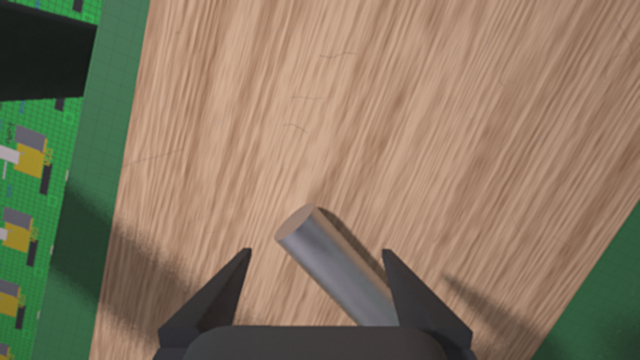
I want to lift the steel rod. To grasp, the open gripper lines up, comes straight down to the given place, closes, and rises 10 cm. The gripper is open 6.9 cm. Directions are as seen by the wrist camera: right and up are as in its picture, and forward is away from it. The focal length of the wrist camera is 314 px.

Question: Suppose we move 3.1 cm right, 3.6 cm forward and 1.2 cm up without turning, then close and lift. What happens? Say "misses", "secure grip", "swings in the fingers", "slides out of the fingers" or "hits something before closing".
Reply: hits something before closing
